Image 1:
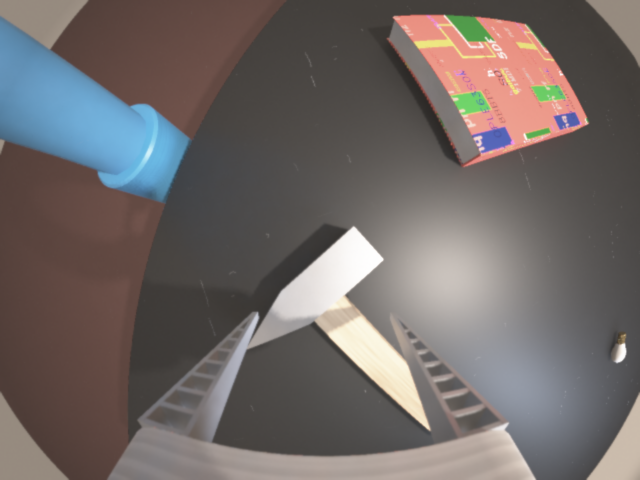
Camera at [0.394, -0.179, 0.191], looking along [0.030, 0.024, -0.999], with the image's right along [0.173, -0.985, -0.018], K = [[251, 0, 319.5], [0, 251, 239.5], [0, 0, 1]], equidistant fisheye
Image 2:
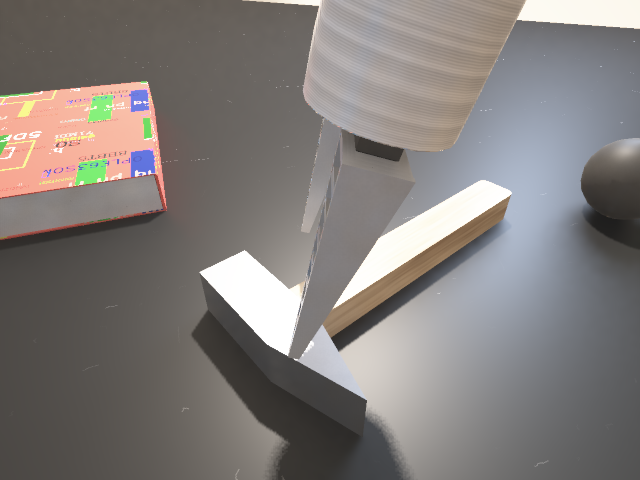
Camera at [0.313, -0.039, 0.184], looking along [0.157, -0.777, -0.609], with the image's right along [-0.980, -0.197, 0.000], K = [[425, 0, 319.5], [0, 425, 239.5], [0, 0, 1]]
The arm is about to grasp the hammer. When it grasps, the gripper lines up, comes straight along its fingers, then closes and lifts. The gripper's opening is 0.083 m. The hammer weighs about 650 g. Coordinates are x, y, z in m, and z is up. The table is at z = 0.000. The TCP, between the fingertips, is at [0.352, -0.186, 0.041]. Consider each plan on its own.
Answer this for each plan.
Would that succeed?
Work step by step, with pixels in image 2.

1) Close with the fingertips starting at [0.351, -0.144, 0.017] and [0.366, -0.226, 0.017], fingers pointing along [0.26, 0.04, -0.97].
Open fingertips: [282, 384] and [295, 263]
Their height above the table: 0.017 m
Way in: clear.
The fingers overlap it by 0.013 m from their tips.
They meet a corner or a slope.
That's too steep for friction to hold.
Answer: No.

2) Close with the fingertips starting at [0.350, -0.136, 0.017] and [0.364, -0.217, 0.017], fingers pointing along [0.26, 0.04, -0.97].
Open fingertips: [280, 401] and [294, 272]
Their height above the table: 0.017 m
Way in: clear.
The fingers overlap it by 0.013 m from their tips.
They meet a corner or a slope.
That's too steep for friction to hold.
Answer: No.

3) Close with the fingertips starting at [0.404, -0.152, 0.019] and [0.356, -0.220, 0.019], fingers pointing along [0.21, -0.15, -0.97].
Open fingertips: [179, 349] and [308, 269]
Their height above the table: 0.019 m
Way in: clear.
The fingers overlap it by 0.011 m from their tips.
Width at the pads: 0.029 m
Once gripped, the pads press on it head-on.
Weight: about 650 g
Center of mass: [288, 316]
The pads can hold that.
Answer: Yes.
